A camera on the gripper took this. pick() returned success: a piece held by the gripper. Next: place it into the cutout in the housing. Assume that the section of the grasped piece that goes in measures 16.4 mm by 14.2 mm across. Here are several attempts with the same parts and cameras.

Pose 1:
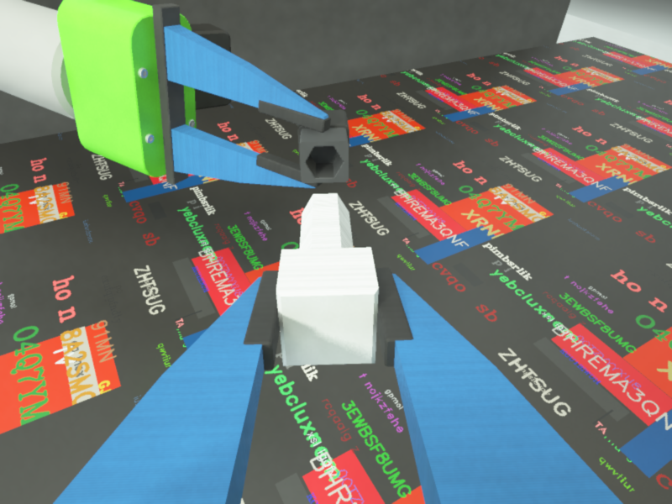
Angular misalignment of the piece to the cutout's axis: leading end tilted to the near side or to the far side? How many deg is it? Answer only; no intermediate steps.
0°
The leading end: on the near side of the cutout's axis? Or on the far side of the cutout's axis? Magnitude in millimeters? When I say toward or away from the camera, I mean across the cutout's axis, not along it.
0.0 mm
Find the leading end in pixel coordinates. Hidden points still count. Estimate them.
(325, 211)
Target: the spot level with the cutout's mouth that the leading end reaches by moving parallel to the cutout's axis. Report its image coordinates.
(324, 162)

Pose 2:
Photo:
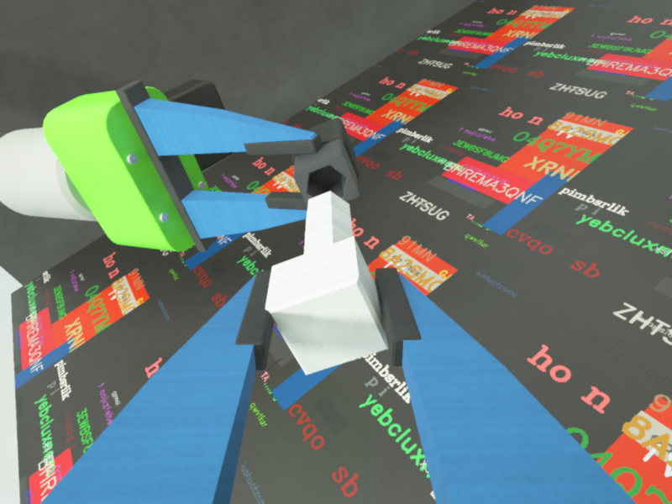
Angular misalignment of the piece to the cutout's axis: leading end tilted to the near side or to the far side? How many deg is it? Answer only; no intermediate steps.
0°
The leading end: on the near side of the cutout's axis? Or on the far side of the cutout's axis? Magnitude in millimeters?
0.1 mm to the far side
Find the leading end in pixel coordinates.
(327, 211)
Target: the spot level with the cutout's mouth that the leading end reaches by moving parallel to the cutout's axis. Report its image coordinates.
(326, 185)

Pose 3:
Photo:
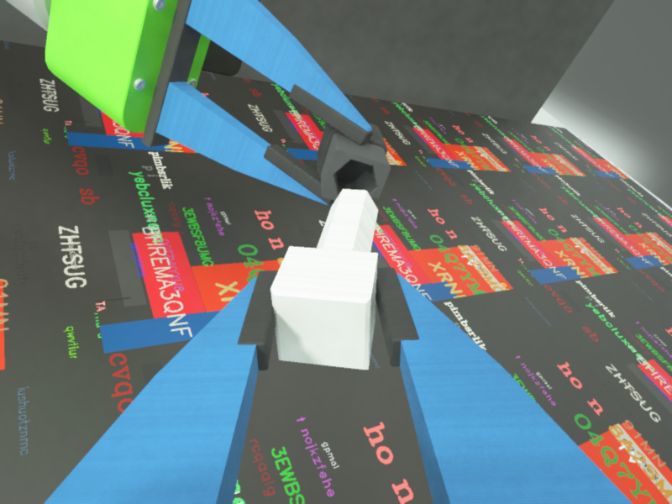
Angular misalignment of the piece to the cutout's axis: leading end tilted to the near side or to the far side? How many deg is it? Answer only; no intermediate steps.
1° to the near side
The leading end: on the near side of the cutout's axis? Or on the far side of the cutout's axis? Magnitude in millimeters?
4.5 mm to the far side
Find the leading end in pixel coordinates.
(354, 207)
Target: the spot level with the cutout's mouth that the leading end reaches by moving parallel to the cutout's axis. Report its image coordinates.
(352, 193)
